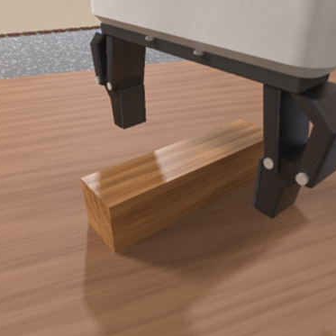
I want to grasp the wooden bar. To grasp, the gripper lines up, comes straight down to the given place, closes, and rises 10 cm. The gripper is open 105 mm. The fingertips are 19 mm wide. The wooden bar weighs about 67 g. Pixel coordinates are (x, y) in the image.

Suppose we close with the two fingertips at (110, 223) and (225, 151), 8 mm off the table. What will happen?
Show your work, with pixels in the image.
Way in: a finger hits the wooden bar at (95, 183).
Answer: A finger hits the wooden bar on the way in.
